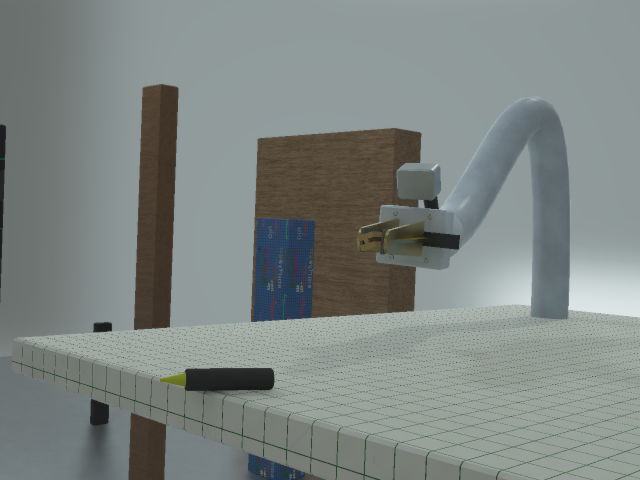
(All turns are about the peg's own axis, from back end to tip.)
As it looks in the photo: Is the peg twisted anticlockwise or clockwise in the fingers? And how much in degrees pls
21.1° anticlockwise

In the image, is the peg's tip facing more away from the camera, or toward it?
toward

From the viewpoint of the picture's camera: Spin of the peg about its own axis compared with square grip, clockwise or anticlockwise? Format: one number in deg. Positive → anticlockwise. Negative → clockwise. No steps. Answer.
21.1

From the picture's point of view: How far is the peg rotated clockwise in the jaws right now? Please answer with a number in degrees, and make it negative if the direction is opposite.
-21.1
